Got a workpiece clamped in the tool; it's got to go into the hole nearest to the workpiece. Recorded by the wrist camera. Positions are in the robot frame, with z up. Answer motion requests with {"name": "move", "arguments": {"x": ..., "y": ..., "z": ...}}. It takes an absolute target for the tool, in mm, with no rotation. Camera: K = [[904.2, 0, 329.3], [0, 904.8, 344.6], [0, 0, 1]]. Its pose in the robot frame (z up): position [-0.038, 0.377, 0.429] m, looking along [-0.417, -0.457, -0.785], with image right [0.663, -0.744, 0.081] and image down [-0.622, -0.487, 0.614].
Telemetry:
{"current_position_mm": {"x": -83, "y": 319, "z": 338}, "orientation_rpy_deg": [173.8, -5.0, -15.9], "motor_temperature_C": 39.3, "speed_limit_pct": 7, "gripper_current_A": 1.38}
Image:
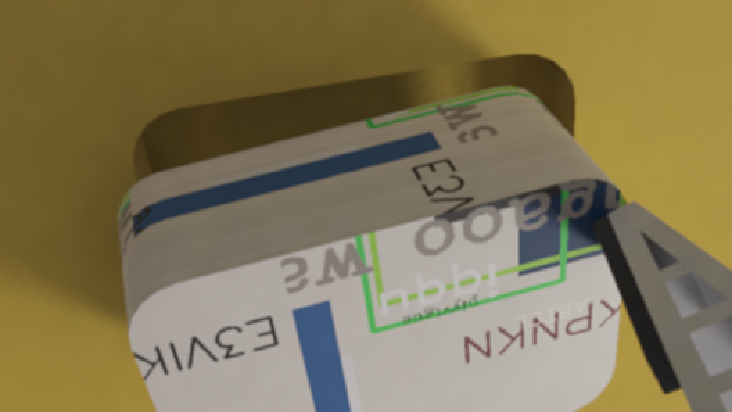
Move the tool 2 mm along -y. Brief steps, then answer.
Now at {"x": -83, "y": 319, "z": 338}
Move by {"x": 0, "y": -2, "z": 0}
x: -83 + 0 = -83
y: 319 - 2 = 317
z: 338 + 0 = 338
Final answer: {"name": "move", "arguments": {"x": -83, "y": 317, "z": 338}}

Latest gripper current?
1.38 A
